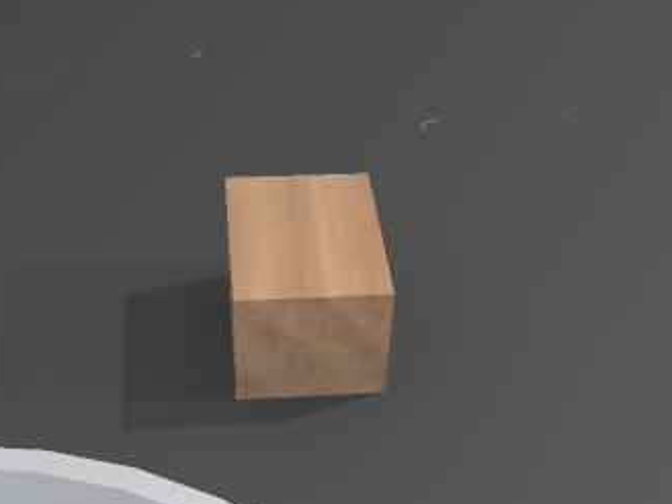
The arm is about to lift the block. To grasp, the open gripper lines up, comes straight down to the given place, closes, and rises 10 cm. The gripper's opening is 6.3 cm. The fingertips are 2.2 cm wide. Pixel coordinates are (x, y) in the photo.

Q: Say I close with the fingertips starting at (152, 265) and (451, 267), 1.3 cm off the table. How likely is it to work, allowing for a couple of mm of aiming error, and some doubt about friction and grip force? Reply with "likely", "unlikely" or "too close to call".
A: likely
